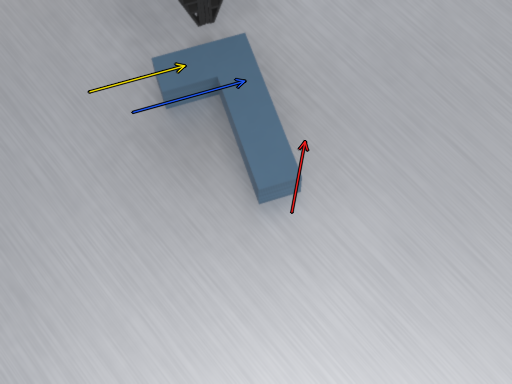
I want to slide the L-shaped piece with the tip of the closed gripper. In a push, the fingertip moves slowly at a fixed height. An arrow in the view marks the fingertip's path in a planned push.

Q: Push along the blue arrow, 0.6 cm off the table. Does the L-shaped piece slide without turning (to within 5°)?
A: No.
